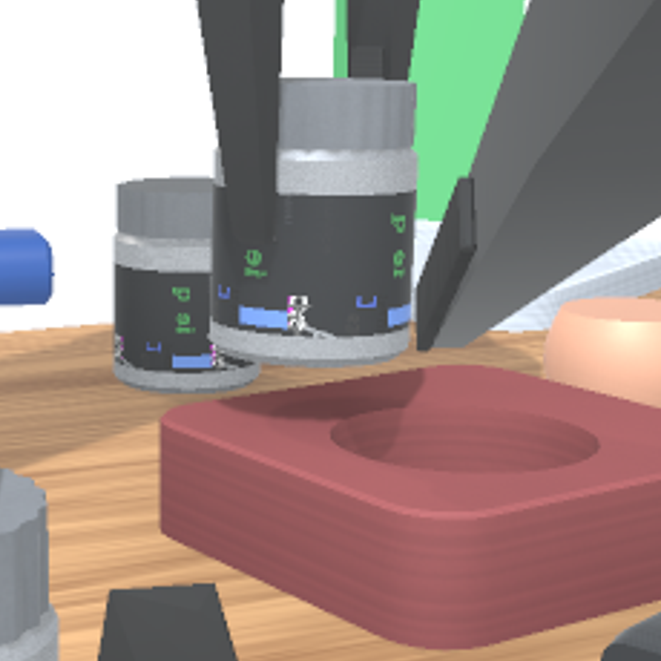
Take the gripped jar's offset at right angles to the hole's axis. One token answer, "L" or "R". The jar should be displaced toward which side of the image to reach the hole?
R
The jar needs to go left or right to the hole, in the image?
Right
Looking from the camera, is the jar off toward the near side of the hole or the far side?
Far side
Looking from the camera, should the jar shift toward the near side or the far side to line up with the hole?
Near side
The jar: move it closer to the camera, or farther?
Closer
